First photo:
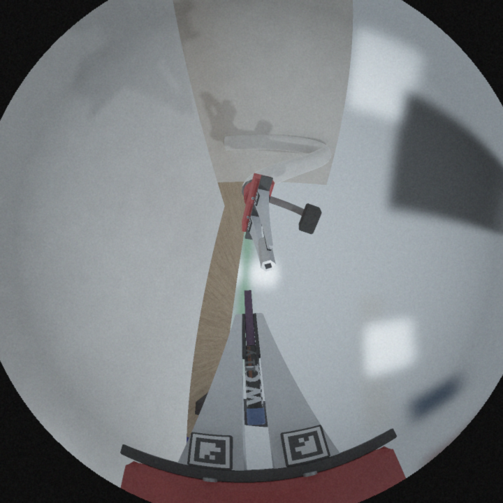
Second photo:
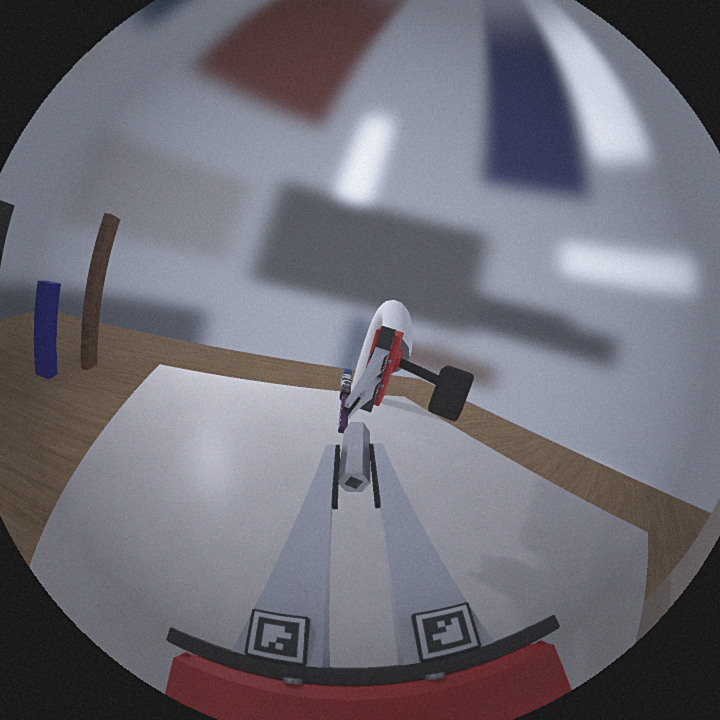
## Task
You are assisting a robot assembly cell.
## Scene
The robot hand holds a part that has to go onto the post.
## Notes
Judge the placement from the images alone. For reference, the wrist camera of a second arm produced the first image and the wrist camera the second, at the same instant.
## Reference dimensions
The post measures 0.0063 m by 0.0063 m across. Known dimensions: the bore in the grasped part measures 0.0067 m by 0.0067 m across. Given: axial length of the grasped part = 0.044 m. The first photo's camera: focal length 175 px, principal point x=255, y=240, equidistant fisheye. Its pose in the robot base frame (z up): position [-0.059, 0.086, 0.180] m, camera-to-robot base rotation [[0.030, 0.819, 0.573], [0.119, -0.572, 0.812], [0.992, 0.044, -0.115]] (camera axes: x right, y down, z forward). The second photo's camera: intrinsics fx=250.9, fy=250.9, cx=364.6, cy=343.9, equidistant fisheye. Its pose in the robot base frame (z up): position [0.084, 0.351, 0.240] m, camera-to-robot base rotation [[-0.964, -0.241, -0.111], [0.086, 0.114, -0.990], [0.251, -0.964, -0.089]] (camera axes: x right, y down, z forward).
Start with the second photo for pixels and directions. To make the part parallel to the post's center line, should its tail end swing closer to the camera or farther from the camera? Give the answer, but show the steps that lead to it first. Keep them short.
If it were straight, the part would be seen about 37° from end-on
It's seen about 35° from end-on
Its tail end leans 37 - 35 = 2° closer to the camera, so its leading end points farther from the camera
Final answer: Farther
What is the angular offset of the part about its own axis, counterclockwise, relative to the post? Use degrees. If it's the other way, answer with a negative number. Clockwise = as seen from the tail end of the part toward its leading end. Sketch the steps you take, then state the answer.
Across its leading end, its midline runs from x=347, y=426 to x=366, y=435
Matched to the post, that would run from x=346, y=428 to x=367, y=433
So it's rolled about 17° clockwise
Final answer: -17
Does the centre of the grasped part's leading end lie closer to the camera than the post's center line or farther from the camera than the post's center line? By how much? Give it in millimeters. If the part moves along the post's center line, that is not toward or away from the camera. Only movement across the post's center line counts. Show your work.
The second photo: leading end at x=356, y=430, post at x=342, y=430
The first photo: leading end at x=268, y=266, post at x=247, y=292
Let g be the gap along the axis, d the offset away from the second photo's camera, and s the offset to the right in the second photo
s ≈ 9.5 mm
In the second photo it looks -0.1 mm out along the axis: 0.6 g + 0.8 d - 0.03 s = -0.1
In the first photo it looks 21.0 mm across the axis (right is positive): -0.98 d + 0.18 s = 21.0
Solving: g = 26.6 mm, d = -19.7 mm
Final answer: Closer, 19.7 mm
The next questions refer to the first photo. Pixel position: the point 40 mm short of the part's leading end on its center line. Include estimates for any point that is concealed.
x=264, y=243
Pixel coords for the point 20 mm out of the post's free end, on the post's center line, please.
x=247, y=276
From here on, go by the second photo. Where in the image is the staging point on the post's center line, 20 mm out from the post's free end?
x=341, y=447
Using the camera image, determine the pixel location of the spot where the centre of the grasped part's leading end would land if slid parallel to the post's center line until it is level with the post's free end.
x=356, y=408
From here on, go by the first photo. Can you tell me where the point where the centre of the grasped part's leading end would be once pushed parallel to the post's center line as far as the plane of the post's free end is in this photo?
x=271, y=286
